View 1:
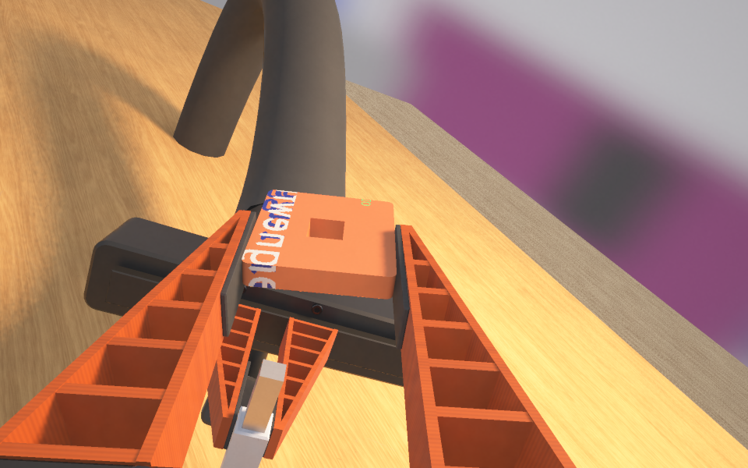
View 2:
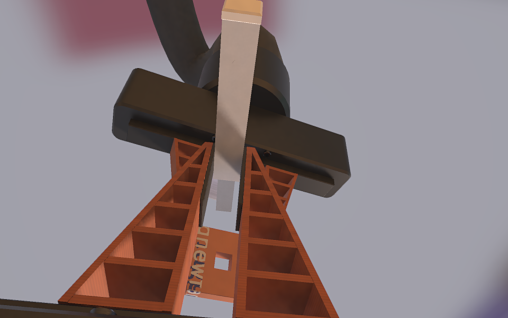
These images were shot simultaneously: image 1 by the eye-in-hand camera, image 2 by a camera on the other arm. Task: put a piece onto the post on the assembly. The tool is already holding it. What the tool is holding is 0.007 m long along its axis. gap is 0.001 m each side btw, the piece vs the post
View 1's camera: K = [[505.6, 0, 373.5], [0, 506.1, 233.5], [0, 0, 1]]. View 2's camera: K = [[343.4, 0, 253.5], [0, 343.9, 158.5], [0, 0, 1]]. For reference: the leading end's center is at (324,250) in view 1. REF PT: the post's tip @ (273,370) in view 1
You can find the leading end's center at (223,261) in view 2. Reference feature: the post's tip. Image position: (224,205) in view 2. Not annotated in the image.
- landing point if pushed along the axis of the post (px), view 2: (228,214)
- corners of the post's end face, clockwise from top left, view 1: (263,358), (286,364), (283,381), (259,375)
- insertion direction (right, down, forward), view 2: [0.12, -0.73, -0.68]
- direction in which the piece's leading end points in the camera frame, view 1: [-0.11, 0.84, 0.53]
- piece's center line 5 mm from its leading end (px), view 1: (325,234)
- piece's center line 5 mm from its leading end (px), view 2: (220,265)
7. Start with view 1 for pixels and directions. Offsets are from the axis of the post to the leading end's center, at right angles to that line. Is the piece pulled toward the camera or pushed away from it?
pushed
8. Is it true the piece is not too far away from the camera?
No
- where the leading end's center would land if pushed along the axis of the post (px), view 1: (284,360)
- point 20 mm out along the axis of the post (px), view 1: (293,313)
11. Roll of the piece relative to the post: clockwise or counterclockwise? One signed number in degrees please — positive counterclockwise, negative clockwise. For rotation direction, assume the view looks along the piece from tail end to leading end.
-1
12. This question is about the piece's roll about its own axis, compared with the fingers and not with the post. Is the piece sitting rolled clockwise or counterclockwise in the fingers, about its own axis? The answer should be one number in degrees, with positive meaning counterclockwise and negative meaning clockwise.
-1
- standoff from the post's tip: 3.8 cm
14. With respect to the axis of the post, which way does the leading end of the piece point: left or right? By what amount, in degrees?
13 deg right
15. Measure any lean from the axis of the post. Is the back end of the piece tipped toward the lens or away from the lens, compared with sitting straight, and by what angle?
Toward the lens, 7°
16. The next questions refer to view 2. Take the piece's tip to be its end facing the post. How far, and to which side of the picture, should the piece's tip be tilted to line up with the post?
14° to the left
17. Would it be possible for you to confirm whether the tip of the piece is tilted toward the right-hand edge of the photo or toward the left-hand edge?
It is tilted toward the right-hand edge.
